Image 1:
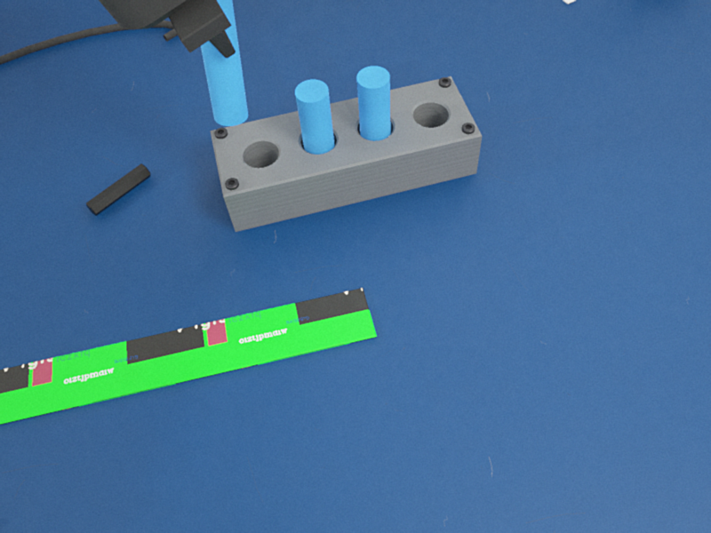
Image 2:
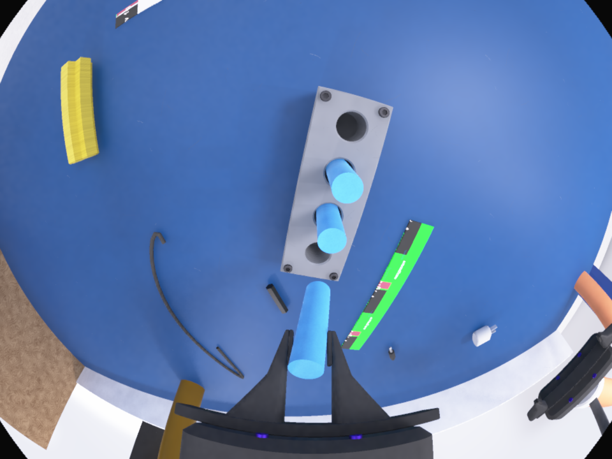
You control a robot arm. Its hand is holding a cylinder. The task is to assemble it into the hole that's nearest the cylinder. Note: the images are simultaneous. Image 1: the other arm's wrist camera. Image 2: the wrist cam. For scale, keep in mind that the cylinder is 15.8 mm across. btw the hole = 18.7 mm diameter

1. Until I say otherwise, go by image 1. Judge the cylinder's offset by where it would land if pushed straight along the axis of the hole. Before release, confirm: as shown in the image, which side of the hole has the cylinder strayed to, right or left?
Left

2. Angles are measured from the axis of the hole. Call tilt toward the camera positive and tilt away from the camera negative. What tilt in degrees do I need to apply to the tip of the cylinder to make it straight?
-7°

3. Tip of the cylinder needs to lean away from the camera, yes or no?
Yes

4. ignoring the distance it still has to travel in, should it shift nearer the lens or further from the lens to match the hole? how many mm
further from the lens, 1.6 mm

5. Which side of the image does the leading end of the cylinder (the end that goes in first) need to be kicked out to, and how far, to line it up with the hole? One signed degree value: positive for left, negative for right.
-5°

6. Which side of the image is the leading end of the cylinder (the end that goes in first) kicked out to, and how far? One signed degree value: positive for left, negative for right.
5°

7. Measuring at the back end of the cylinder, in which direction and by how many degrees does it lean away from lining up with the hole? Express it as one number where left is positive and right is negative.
-5°
